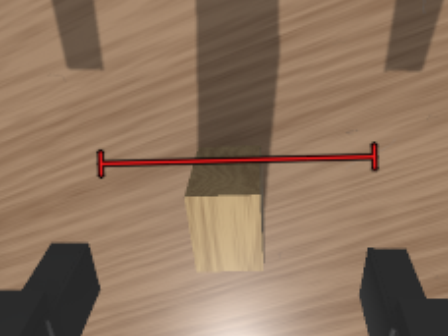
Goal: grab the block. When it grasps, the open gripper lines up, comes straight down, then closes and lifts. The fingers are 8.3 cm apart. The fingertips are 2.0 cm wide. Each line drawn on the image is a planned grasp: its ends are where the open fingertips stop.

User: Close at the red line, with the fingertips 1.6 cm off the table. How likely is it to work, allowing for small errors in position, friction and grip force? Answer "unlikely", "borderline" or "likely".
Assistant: likely
